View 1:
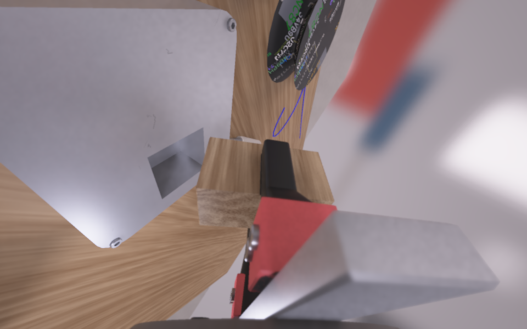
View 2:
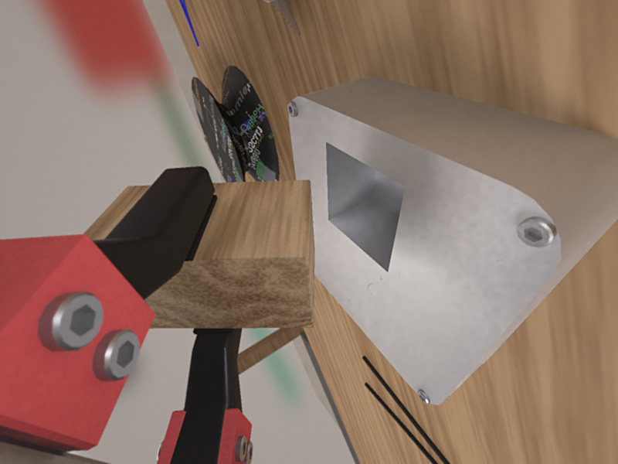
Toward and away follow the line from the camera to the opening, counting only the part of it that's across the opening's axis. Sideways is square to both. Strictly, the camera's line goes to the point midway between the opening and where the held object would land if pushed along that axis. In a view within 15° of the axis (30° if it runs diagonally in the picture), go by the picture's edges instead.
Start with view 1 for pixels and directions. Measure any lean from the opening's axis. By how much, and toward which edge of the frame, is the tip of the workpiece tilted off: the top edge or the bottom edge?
29° toward the bottom edge
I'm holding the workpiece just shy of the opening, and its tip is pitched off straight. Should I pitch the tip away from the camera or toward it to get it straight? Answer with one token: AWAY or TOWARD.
AWAY
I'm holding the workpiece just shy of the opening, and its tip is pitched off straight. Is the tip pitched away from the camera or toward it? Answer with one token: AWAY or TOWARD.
TOWARD
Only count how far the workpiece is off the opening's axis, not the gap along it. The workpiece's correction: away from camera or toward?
Away from the camera.
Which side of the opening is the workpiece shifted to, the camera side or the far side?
The camera side, 6 mm.
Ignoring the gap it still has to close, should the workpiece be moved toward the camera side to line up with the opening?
No
